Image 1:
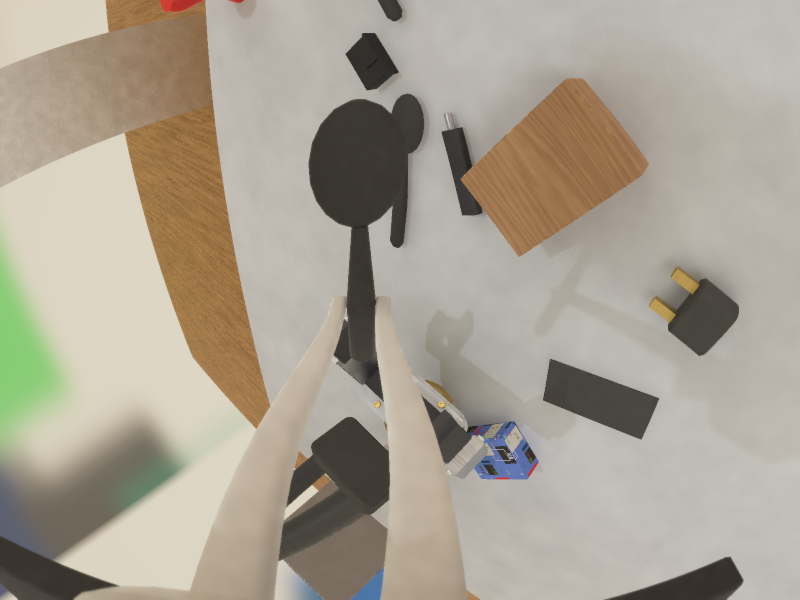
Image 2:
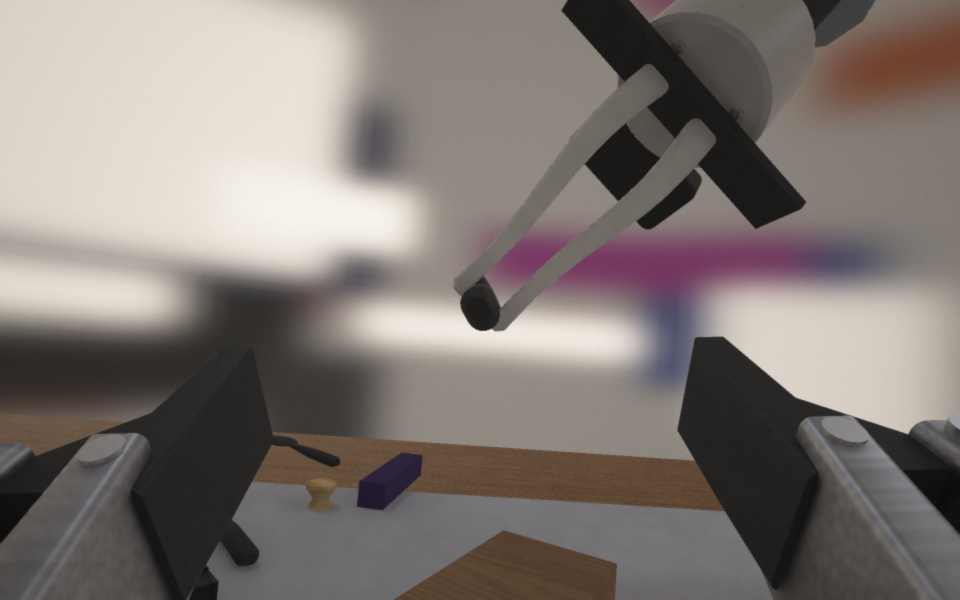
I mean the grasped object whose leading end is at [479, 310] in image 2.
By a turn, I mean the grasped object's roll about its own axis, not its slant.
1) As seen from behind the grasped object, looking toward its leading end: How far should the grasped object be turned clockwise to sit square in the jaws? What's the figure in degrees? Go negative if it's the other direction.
14

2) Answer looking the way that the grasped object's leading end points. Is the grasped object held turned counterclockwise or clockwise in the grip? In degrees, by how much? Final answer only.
Counterclockwise, 14°

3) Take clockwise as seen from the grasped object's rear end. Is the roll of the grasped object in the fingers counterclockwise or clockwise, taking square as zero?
Counterclockwise

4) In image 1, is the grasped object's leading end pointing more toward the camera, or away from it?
Away

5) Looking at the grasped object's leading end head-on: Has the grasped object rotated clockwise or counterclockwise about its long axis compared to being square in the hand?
Clockwise

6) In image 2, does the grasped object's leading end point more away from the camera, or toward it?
Toward
